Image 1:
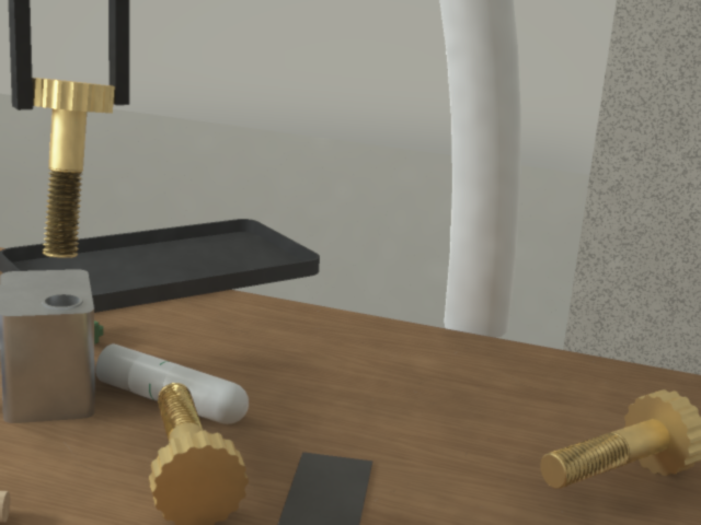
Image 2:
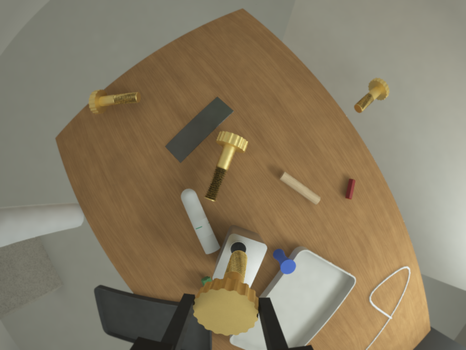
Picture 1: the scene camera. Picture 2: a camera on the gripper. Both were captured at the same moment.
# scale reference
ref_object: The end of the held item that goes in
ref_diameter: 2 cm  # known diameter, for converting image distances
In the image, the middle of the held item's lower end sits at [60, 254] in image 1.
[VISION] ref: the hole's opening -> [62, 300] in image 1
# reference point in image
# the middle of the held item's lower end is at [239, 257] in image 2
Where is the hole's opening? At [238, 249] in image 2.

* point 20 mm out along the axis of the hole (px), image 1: [61, 269]
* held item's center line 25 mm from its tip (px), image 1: [63, 212]
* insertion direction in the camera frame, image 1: [-0.07, 0.94, 0.33]
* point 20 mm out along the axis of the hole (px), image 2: [238, 254]
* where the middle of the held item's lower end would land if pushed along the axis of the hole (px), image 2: [238, 250]
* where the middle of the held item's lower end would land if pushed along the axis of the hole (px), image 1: [61, 299]

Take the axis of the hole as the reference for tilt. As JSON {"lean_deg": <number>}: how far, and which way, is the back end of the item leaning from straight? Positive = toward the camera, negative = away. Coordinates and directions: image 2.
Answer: {"lean_deg": -6}

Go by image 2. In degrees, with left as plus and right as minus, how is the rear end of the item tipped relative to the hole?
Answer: +8°

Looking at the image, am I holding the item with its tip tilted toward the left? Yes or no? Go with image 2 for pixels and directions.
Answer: No

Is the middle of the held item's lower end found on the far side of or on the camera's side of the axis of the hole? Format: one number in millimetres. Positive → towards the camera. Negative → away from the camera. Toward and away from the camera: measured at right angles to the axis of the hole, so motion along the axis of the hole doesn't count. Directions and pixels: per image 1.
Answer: -1.7
